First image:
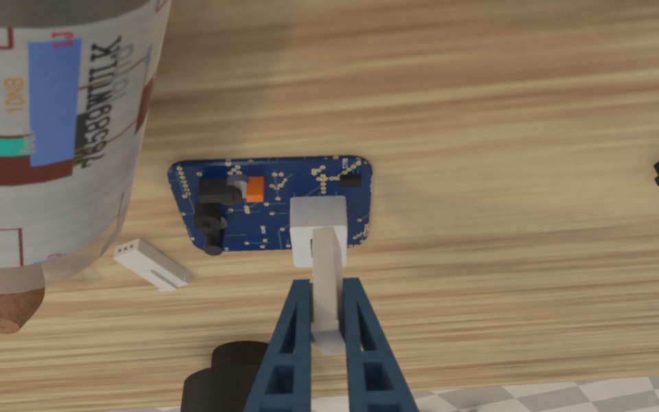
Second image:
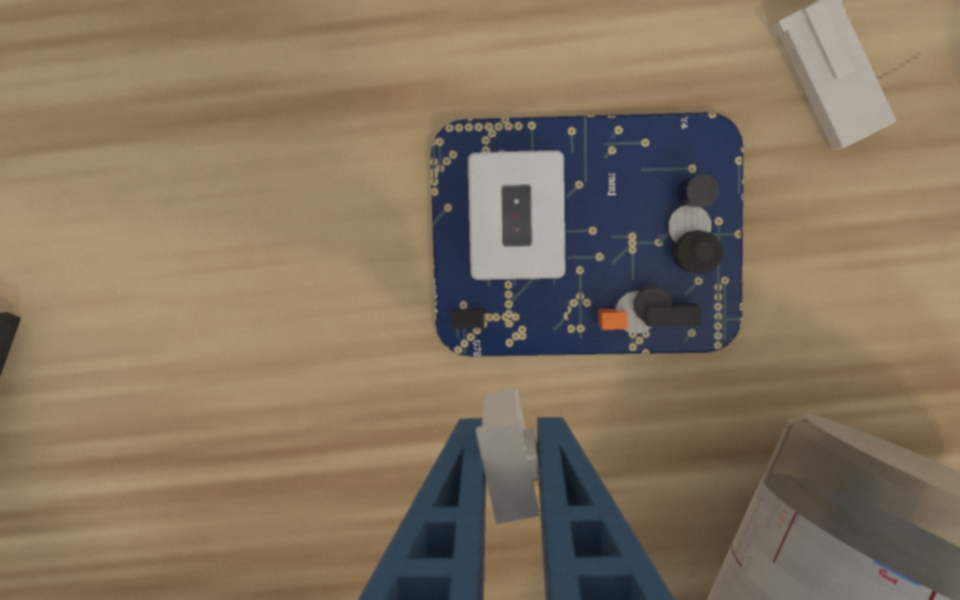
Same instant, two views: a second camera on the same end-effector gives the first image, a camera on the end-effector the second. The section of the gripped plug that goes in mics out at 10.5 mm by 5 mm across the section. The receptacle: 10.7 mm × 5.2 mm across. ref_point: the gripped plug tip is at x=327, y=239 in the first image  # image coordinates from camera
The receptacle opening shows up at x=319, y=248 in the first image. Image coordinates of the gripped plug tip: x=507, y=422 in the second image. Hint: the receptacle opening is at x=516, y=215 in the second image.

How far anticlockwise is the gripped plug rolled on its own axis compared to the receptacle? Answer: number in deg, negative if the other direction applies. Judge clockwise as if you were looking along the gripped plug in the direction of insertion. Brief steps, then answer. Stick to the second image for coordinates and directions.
Across its tip, its midline runs from x=491, y=426 to x=523, y=419
Matched to the receptacle, that would run from x=491, y=423 to x=524, y=422
So it's rolled about 10° anticlockwise
Answer: 10
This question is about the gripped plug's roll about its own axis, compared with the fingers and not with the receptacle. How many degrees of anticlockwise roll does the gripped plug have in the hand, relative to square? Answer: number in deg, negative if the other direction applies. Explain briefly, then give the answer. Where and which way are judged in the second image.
Across its tip, its midline runs from x=491, y=426 to x=523, y=419
Square in the fingers, that would run from x=491, y=423 to x=524, y=422
So it's rolled about 10° anticlockwise
Answer: 10
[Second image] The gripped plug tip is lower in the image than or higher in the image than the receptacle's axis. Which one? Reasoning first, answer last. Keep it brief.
Tip at x=507, y=422, receptacle at x=516, y=215
Gap along the axis ≈ 18.0 mm
Pushed straight in, it lands at x=507, y=397
Its miss has a component of 181.8 px toward the bottom of the picture
Scale that way ≈ 5.7 px/mm
Offset = 181.8 / 5.7 = 31.9 mm
Answer: Lower
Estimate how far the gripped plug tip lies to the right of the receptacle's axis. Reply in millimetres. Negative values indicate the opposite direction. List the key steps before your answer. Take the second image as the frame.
Tip at x=507, y=422, receptacle at x=516, y=215
Gap along the axis ≈ 18.0 mm
Pushed straight in, it lands at x=507, y=397
Its miss has a component of 8.4 px to the left
Scale that way ≈ 5.74 px/mm
Offset = 8.4 / 5.74 = 1.5 mm
Answer: -1.5
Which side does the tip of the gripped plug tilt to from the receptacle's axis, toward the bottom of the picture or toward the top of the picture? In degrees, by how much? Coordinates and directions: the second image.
0 deg
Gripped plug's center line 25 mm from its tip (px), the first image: x=330, y=341
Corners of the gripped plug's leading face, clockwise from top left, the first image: x=311, y=228, x=333, y=225, x=341, y=249, x=321, y=252
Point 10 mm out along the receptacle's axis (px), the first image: x=320, y=277
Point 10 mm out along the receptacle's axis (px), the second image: x=517, y=215
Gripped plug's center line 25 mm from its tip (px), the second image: x=507, y=473
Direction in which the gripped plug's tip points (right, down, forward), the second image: [0.03, -0.10, 0.99]
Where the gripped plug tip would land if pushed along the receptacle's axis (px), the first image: x=325, y=179
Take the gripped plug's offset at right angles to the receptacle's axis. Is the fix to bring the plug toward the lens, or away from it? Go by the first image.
Away from the lens, 31.9 mm.
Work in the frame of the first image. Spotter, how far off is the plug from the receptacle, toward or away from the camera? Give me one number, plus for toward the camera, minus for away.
+31.9 mm
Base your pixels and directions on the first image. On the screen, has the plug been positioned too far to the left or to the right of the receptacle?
It has been positioned too far to the right.
